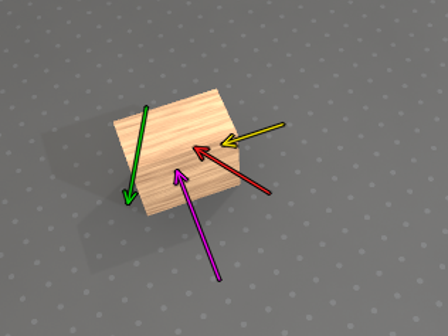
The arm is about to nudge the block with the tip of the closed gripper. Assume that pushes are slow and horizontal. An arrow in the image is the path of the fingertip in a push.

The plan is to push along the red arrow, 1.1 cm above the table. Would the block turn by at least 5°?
Yes.
